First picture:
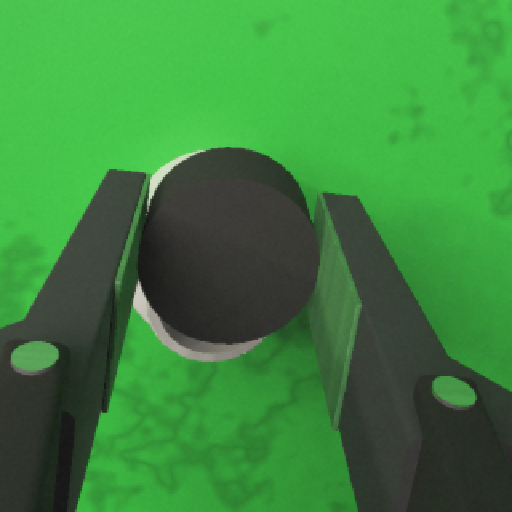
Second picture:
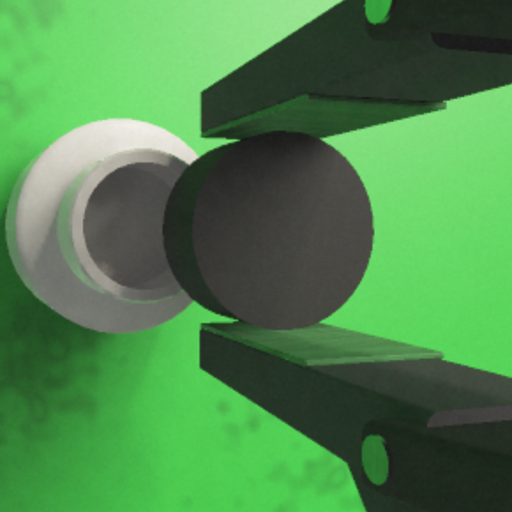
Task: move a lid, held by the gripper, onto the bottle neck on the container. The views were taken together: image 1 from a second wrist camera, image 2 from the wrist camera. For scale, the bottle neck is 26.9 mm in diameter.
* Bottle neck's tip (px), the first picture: (212, 306)
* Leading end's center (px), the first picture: (228, 222)
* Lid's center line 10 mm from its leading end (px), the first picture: (228, 247)
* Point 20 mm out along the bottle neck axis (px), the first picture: (210, 372)
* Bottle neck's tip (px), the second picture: (146, 226)
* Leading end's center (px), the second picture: (246, 230)
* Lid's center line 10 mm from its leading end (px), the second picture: (270, 230)
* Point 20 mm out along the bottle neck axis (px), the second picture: (183, 225)
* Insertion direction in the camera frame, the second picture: [-0.29, -0.02, 0.96]
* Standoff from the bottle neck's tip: 0.2 mm
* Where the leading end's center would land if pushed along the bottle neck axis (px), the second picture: (246, 230)
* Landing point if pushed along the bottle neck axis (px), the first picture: (228, 222)
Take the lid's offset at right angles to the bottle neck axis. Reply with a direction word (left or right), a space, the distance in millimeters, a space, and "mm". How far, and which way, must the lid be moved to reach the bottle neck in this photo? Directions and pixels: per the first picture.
left 3.1 mm
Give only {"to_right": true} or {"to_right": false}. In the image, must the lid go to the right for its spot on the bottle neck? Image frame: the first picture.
{"to_right": false}
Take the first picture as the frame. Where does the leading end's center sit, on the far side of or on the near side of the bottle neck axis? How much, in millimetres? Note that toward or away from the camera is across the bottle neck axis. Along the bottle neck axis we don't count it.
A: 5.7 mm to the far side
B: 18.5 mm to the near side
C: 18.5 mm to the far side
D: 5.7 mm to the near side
B
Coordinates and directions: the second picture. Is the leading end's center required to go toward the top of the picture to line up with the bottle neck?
Yes
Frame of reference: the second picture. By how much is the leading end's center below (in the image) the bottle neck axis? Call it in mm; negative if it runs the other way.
1.0
